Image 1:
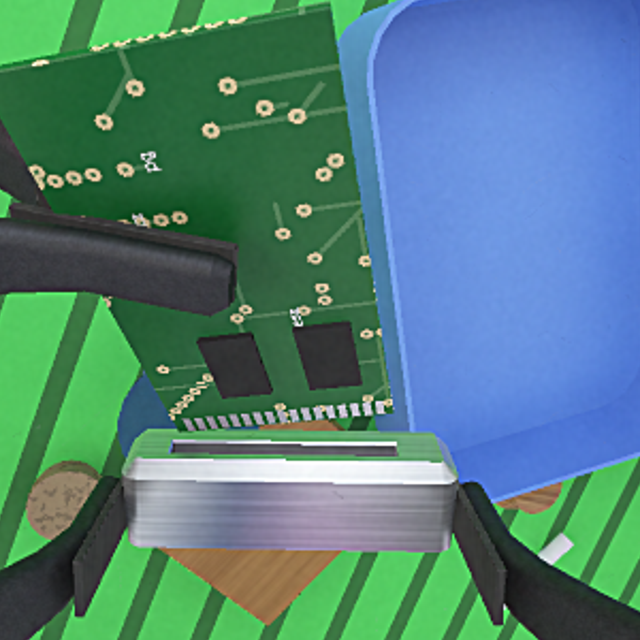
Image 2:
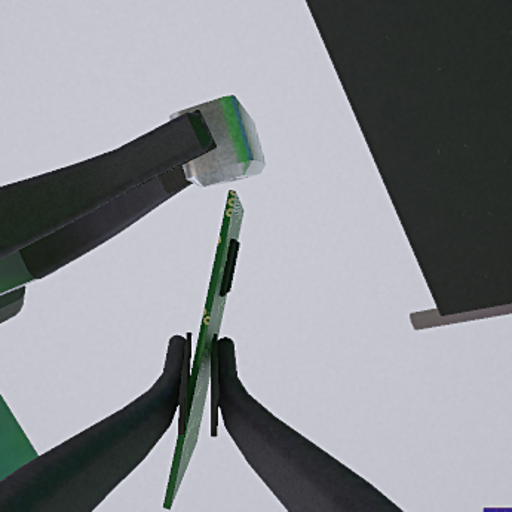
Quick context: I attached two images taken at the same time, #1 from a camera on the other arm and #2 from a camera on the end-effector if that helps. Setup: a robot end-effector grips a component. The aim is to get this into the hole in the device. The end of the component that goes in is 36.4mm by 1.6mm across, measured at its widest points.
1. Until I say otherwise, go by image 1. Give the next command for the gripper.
Swing the component's tail end 12 degrees right and 26 degrees away from the camera, pivoting on its tip. Turn it 3 degrees counterclockwise, as seen from its tail end. Then push it straight in.
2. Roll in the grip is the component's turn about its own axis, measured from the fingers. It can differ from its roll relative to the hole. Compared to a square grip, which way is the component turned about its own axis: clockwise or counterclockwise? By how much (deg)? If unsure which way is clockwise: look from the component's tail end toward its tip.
Counterclockwise, 8 degrees
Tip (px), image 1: (283, 419)
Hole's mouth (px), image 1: (284, 447)
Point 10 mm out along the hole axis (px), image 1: (284, 395)
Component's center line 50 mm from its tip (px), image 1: (197, 181)
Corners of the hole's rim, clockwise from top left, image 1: (173, 440), (395, 443), (398, 455), (170, 452)
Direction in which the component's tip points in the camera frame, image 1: [0.21, 0.69, 0.69]
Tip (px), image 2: (237, 201)
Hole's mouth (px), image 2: (232, 180)
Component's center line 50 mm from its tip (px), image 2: (197, 398)
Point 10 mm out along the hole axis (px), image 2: (242, 217)
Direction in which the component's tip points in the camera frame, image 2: [0.21, -0.97, 0.10]
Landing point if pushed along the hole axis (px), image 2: (232, 180)
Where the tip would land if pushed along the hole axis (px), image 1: (283, 448)
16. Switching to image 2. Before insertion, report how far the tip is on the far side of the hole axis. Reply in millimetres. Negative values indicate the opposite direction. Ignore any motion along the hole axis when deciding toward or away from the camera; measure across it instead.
0
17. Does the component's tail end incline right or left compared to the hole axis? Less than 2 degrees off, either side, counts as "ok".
Left
